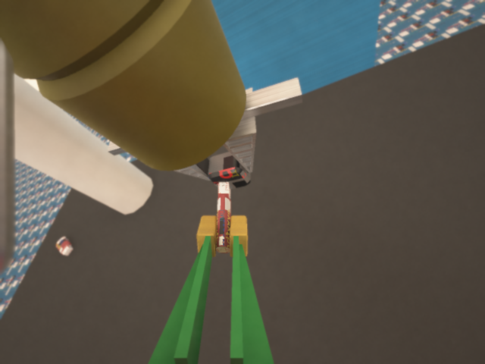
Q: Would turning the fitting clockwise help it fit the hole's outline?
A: No.
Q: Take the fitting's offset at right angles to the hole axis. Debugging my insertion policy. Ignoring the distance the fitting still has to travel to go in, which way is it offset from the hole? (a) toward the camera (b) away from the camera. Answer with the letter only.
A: a
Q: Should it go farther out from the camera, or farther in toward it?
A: Farther out from the camera, 15 mm.
